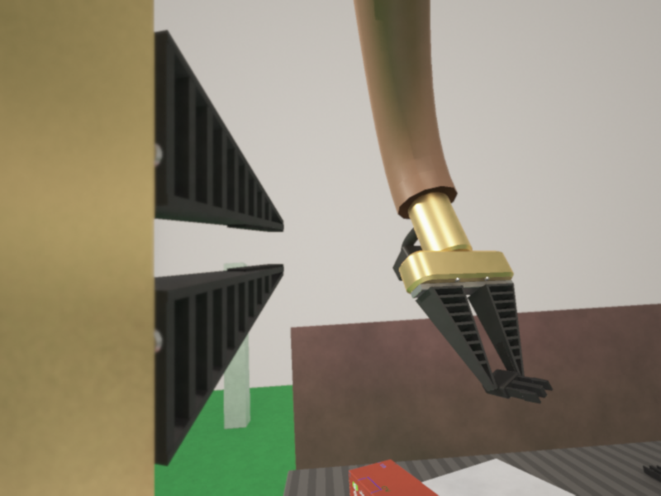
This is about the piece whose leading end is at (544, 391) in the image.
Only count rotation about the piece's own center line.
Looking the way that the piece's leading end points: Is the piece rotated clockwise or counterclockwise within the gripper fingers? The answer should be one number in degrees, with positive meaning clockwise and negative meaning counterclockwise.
26.4
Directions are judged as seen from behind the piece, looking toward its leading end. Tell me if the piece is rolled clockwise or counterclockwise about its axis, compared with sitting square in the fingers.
clockwise
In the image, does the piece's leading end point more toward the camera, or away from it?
toward
